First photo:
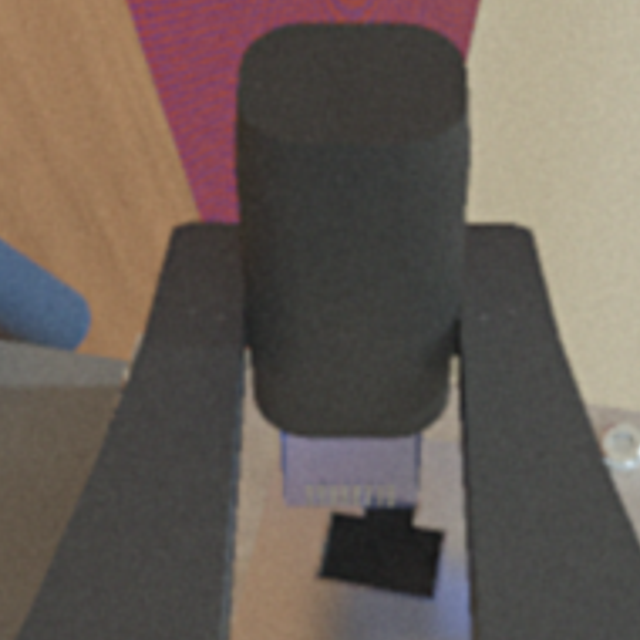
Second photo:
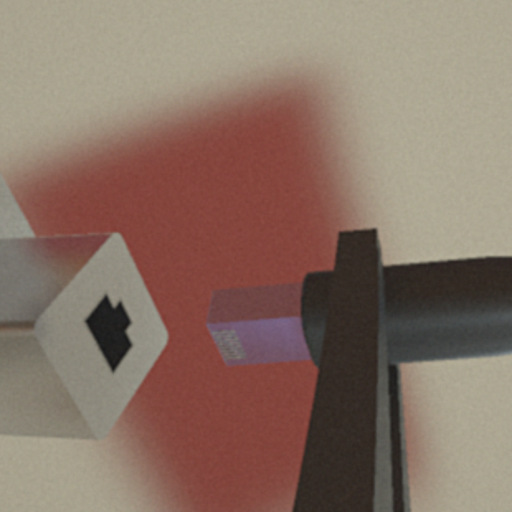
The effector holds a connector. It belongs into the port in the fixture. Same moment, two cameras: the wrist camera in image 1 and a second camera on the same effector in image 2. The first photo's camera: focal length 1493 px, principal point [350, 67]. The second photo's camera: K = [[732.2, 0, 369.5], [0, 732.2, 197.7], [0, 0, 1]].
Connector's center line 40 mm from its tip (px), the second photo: [469, 308]
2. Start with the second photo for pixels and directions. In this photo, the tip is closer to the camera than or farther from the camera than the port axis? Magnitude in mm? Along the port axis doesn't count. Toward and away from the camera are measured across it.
0.0 mm
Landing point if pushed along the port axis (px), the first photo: [376, 547]
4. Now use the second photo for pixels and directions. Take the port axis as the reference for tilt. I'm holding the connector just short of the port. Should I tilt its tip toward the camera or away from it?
Away from the camera.
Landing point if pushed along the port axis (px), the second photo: [109, 328]
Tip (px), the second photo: [219, 328]
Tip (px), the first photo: [351, 474]
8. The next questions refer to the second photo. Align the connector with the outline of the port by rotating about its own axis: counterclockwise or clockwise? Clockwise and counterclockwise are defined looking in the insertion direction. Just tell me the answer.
Clockwise
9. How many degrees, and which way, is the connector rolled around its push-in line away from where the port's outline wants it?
13° counterclockwise.
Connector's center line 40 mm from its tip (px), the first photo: [352, 176]
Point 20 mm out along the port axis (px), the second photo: [213, 333]
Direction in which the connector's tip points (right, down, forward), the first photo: [0.00, 0.71, 0.70]
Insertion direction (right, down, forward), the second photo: [-0.95, 0.06, 0.31]
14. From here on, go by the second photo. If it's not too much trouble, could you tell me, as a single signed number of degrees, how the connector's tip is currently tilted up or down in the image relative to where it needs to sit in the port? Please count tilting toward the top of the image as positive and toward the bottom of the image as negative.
-4°
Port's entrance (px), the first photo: [381, 554]
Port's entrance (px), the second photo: [109, 333]
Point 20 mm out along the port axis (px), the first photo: [357, 485]
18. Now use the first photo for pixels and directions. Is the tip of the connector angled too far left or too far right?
Too far left
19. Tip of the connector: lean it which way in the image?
Right
